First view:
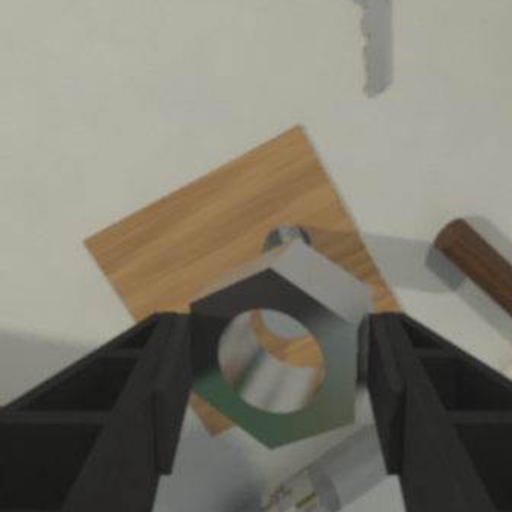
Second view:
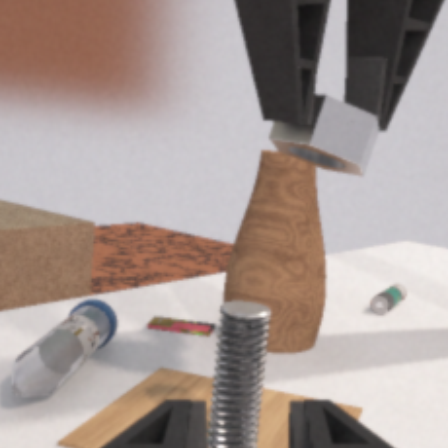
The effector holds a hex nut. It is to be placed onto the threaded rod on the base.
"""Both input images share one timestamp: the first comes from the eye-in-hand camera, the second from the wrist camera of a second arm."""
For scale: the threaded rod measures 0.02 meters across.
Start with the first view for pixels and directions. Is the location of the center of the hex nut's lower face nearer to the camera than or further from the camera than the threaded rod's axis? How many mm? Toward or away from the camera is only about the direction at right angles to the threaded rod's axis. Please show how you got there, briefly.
The first view: leading end at (296, 321), threaded rod at (290, 311)
The second view: leading end at (316, 158), threaded rod at (245, 307)
Let g be the gap along the axis, d the offset away from the first view's camera, and s the offset to the right in the first view
s ≈ 1.5 mm
In the first view it looks 2.1 mm out along the axis: 0.45 g + 0.89 d - 0.01 s = 2.1
In the second view it looks 52.8 mm out along the axis: 0.97 g + 0.17 d - 0.18 s = 52.8
Solving: g = 59.6 mm, d = -27.7 mm
Final answer: 27.7 mm nearer

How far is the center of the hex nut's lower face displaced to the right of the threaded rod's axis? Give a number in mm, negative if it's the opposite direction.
1.5

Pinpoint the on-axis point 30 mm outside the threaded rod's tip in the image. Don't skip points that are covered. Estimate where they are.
(292, 363)

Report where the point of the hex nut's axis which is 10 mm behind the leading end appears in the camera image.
(281, 344)

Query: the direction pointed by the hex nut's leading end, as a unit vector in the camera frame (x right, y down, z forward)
[0.31, -0.21, 0.93]

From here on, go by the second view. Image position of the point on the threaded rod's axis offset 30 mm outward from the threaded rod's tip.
(253, 229)

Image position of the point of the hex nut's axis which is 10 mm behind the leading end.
(326, 130)

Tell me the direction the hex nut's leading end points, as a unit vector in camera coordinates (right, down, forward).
[-0.33, 0.94, -0.06]

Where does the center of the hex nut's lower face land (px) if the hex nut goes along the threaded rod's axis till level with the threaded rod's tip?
(298, 326)

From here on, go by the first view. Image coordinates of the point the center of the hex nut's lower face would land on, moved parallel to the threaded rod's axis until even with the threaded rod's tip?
(291, 227)
